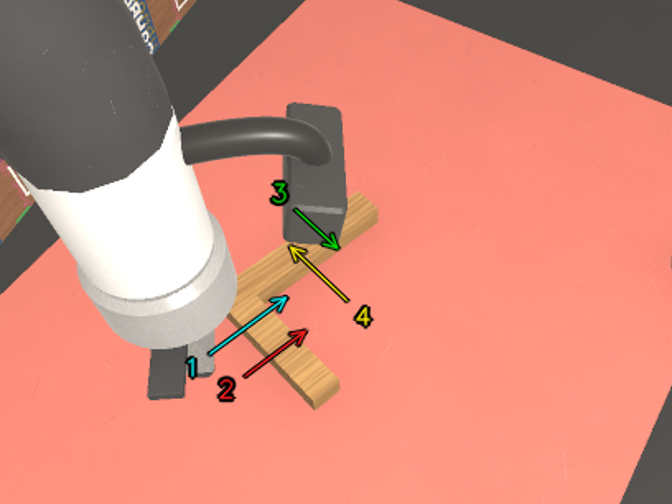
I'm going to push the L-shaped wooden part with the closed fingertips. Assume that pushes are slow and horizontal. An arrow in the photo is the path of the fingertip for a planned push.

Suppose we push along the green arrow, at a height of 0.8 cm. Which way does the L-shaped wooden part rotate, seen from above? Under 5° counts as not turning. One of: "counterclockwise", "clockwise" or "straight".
clockwise
